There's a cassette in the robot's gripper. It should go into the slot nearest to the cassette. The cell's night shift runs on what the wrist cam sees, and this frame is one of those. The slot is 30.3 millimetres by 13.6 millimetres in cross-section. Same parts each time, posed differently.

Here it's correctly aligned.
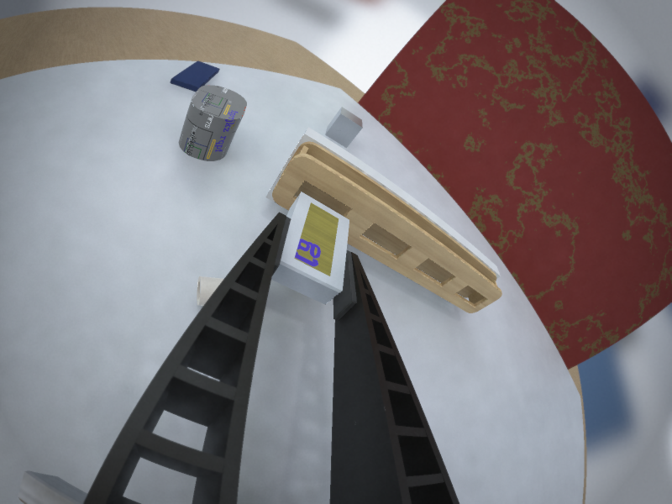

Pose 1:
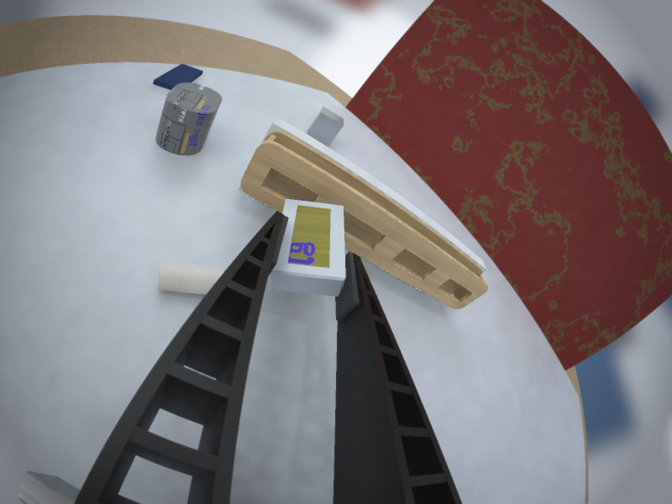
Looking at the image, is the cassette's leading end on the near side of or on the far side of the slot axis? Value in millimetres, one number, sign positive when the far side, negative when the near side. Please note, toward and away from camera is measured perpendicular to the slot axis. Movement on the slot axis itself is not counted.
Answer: 2
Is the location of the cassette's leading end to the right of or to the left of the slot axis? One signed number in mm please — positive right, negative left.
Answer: 15
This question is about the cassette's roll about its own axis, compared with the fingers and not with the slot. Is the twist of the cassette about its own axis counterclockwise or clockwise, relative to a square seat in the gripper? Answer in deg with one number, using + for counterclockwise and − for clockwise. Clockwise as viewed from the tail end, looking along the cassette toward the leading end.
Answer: 24
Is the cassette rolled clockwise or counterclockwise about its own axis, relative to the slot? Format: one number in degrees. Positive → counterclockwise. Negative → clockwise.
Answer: 24

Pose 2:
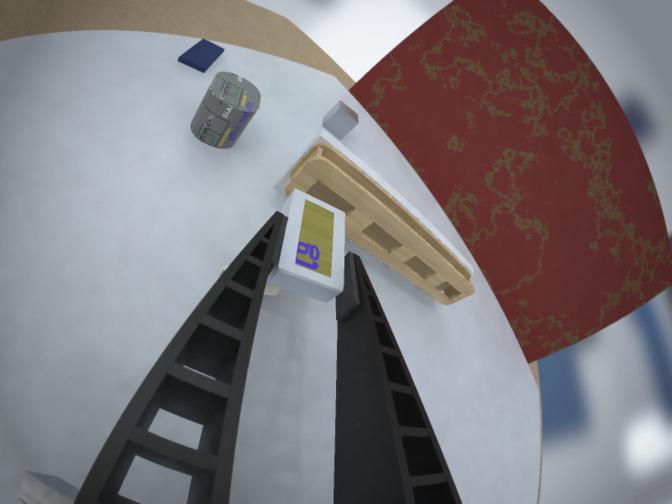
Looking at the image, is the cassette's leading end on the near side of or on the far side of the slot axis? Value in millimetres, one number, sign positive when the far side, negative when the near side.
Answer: -12
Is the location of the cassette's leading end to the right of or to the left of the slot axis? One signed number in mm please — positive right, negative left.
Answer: -8
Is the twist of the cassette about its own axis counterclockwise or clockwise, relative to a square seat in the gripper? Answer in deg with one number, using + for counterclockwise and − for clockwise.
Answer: 0
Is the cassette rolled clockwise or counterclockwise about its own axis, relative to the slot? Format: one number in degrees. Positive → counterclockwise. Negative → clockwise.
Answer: 8

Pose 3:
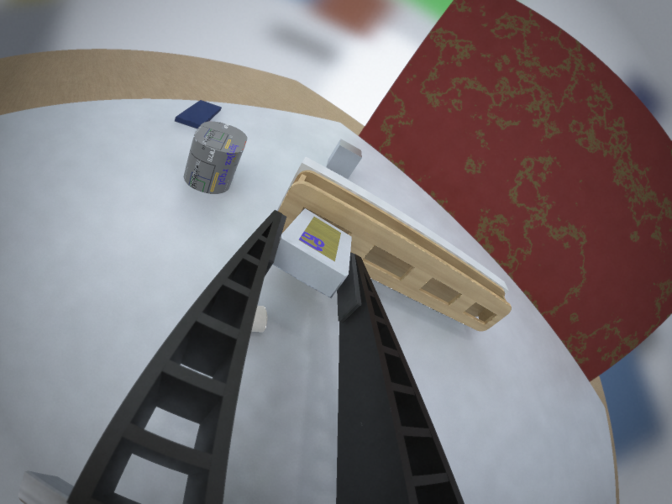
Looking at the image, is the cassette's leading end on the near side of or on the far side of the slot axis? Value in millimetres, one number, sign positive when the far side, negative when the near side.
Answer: -2
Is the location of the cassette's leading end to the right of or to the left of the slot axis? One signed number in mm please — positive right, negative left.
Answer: 0
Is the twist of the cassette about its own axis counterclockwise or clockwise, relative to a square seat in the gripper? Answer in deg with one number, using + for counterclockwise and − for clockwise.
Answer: 2
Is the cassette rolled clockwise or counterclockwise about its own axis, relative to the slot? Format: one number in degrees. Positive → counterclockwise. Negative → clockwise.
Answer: 0

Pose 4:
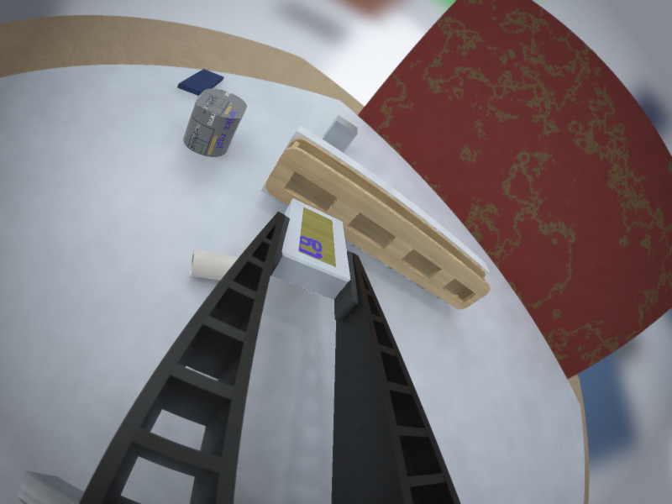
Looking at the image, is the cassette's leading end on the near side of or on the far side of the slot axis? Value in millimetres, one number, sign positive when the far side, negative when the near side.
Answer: 1
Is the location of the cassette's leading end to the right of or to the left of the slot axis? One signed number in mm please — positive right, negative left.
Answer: 6
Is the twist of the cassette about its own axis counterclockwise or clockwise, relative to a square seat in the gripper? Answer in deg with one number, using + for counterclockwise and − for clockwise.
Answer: 4
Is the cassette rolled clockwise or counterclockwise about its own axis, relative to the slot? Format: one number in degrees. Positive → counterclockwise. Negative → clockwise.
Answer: 4
